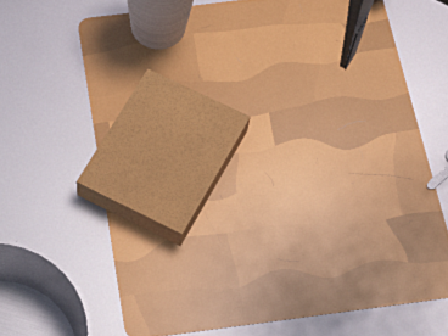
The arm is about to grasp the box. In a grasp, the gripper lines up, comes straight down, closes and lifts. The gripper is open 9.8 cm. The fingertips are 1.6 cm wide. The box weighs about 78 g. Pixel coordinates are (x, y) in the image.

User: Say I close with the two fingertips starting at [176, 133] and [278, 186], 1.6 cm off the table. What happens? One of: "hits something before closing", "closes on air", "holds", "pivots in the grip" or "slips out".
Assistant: hits something before closing
